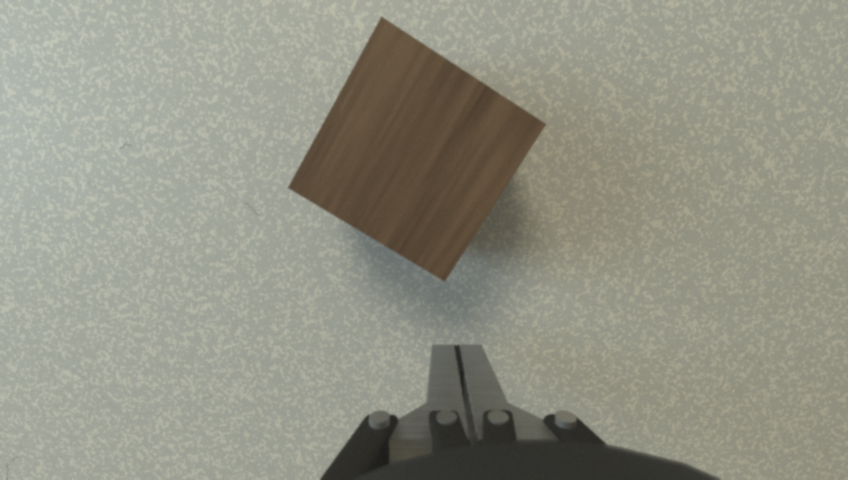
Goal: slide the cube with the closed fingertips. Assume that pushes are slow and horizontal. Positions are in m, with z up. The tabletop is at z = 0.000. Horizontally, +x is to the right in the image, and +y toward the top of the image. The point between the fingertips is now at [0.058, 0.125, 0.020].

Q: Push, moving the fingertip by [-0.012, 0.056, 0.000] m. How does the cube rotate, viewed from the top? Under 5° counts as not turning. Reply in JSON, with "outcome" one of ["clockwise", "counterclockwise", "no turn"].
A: {"outcome": "no turn"}
